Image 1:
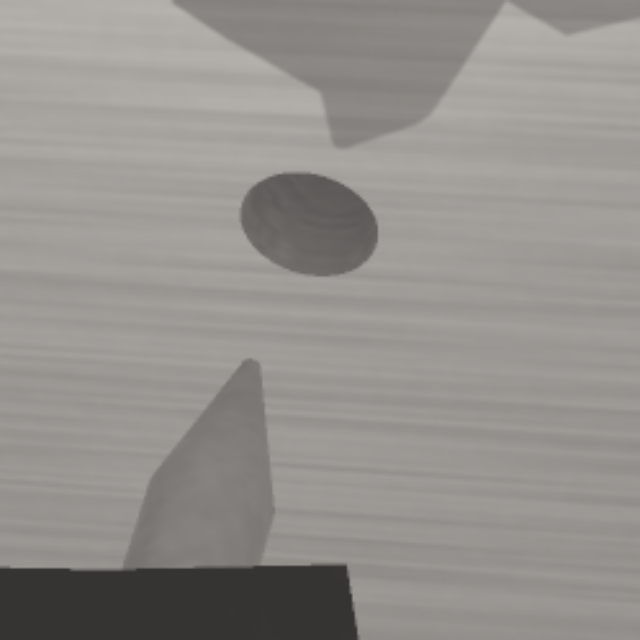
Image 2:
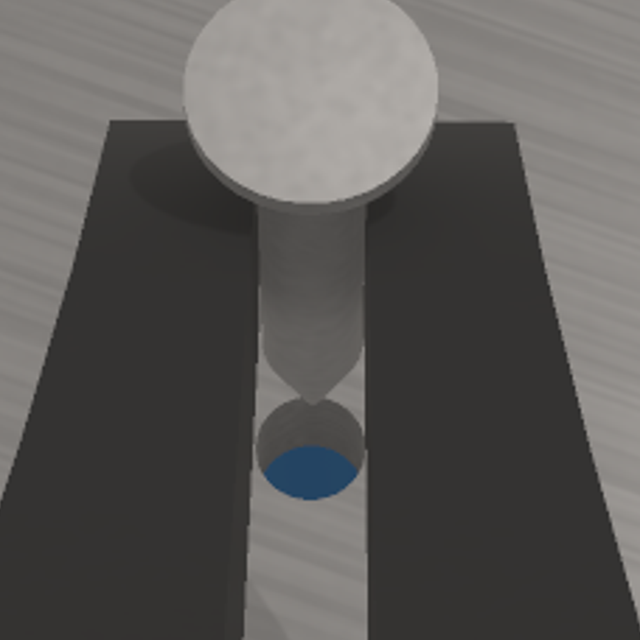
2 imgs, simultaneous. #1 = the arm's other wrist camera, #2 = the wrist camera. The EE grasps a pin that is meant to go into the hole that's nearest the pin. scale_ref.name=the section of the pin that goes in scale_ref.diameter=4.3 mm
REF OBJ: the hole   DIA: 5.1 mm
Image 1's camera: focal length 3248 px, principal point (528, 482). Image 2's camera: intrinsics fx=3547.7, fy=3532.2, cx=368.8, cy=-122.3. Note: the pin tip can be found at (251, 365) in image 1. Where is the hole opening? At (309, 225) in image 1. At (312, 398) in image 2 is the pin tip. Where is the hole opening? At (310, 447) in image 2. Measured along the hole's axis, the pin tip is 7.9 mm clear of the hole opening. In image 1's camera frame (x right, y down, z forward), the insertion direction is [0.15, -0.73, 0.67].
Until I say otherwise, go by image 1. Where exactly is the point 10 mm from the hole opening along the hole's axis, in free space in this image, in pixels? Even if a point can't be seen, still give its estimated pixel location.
(251, 422)

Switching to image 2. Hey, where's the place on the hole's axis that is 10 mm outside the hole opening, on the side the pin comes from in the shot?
(310, 364)

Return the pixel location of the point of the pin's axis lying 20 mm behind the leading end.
(311, 206)

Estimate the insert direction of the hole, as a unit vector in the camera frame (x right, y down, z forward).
[-0.01, 0.51, 0.86]

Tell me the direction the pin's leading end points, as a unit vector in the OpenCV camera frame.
[-0.01, 0.51, 0.86]

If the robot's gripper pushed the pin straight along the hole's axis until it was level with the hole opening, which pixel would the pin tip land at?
(313, 462)

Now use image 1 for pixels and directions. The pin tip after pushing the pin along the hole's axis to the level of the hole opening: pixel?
(297, 211)

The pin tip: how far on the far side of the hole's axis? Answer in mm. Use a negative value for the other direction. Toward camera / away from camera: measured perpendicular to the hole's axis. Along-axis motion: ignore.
-0.5

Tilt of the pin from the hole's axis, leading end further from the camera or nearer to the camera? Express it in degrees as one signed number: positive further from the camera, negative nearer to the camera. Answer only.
0

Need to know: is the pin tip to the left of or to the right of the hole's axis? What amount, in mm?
0.6 mm left

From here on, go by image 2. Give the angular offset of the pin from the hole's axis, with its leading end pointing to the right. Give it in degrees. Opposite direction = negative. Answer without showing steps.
0
